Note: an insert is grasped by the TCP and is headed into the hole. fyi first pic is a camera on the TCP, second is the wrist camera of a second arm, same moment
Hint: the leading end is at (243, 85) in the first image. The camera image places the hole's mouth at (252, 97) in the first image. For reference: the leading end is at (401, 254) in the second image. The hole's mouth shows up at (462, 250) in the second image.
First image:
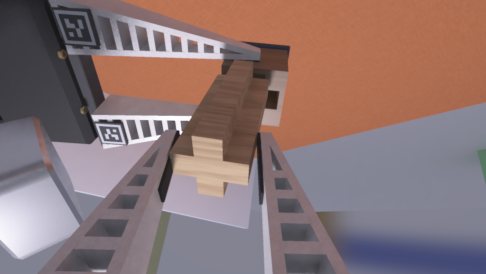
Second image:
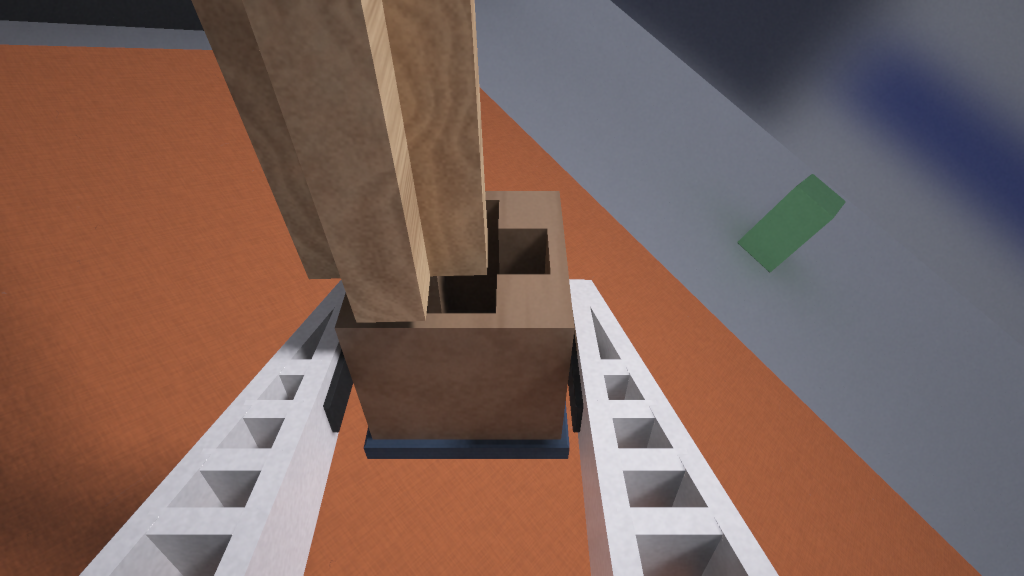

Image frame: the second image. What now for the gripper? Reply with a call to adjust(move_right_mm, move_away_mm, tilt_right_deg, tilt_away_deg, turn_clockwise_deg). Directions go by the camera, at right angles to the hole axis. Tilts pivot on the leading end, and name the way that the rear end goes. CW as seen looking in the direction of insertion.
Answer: adjust(9.6, 3.4, 1, 4, 1)
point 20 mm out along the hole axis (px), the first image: (248, 118)
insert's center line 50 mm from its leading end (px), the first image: (218, 145)
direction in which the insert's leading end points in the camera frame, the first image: [0.18, -0.60, 0.78]
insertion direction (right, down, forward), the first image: [0.11, -0.61, 0.78]
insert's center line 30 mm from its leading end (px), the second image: (359, 66)
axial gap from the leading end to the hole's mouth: 3.5 mm
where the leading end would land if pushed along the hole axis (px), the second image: (404, 271)
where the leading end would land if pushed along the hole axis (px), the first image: (243, 82)
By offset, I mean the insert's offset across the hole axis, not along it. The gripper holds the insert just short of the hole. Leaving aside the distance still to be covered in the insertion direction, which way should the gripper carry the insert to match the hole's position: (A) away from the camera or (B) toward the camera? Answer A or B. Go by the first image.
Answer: A
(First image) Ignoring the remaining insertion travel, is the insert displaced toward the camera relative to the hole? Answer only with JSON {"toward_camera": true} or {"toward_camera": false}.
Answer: {"toward_camera": true}
